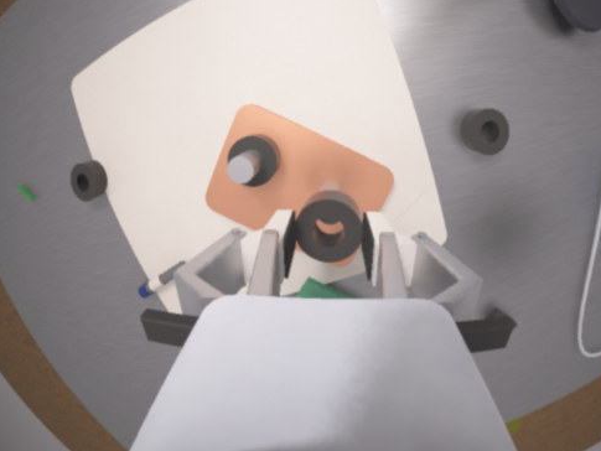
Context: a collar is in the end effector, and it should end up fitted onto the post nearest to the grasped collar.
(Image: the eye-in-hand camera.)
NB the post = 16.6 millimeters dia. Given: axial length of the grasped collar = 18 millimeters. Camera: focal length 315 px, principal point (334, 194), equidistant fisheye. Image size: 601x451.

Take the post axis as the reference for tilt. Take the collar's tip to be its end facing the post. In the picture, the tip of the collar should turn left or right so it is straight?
left
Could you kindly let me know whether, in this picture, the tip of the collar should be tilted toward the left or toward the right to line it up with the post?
The tip should be tilted toward the left.
